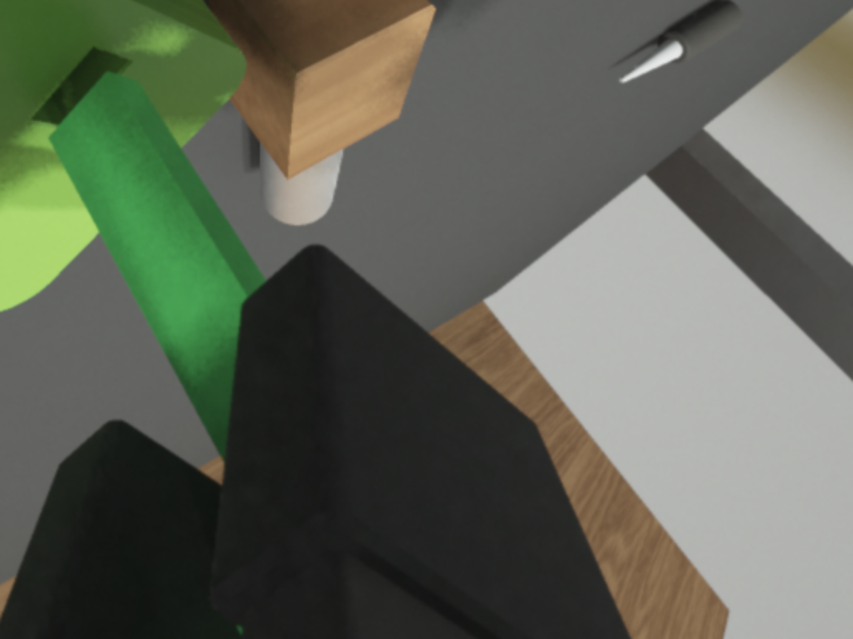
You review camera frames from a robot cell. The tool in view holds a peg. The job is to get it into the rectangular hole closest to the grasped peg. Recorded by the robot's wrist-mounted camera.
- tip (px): (93, 109)
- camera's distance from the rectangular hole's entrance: 7.2 cm
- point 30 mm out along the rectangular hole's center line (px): (226, 335)
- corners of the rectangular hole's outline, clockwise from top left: (93, 49), (130, 61), (70, 129), (30, 121)
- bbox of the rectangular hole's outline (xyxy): [30, 49, 130, 129]
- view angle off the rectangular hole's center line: 53.1 deg
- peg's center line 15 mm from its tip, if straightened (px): (161, 223)
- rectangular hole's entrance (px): (81, 91)
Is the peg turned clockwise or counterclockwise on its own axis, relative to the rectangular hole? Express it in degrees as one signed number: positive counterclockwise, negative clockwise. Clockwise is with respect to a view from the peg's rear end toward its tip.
0.0
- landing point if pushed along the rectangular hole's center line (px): (82, 90)
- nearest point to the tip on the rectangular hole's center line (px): (92, 110)
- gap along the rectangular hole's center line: 2.7 mm
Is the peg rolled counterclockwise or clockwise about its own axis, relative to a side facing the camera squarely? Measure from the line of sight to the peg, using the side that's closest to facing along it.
counterclockwise
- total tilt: 0.1 deg
